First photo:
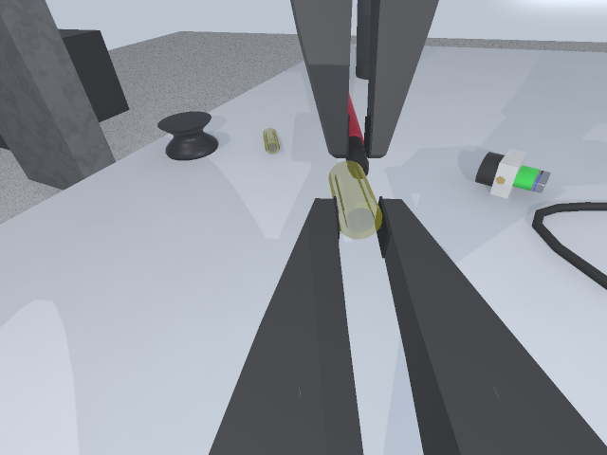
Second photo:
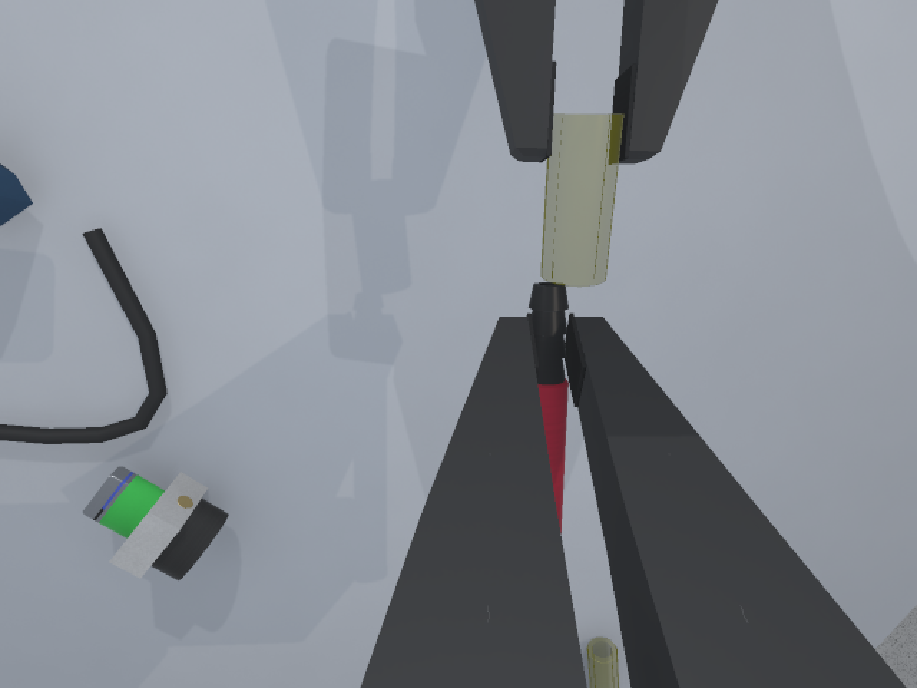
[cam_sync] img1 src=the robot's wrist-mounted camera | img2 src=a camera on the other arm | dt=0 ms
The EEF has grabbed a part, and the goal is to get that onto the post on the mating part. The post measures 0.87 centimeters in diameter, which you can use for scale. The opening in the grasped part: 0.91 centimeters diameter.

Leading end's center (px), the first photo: x=346, y=177
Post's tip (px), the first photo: x=359, y=172
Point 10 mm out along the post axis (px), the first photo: x=363, y=187
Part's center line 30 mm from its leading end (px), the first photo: x=358, y=216
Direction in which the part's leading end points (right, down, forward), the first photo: [-0.04, -0.53, 0.84]
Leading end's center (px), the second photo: x=572, y=277
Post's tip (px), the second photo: x=549, y=284
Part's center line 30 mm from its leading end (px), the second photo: x=585, y=127
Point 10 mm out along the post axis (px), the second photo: x=551, y=236
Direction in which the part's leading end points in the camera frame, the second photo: [0.00, 0.92, 0.40]
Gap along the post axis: 0.0013 m
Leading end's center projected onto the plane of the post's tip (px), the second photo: x=572, y=283
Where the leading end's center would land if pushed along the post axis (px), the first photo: x=346, y=175

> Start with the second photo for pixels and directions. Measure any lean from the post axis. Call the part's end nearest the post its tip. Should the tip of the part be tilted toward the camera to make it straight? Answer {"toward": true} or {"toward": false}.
{"toward": true}

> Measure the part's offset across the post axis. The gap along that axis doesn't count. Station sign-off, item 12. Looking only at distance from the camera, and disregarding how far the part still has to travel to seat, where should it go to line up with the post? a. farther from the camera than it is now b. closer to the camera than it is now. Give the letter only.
b

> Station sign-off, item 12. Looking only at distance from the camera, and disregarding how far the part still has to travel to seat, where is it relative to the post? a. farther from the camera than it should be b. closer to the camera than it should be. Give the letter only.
a

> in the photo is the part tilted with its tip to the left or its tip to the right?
left

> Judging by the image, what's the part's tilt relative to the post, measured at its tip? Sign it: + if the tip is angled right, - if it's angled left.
-2°

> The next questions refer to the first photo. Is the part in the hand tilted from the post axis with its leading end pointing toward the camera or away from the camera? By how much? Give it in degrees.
Away, 9°

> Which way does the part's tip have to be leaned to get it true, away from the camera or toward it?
Toward
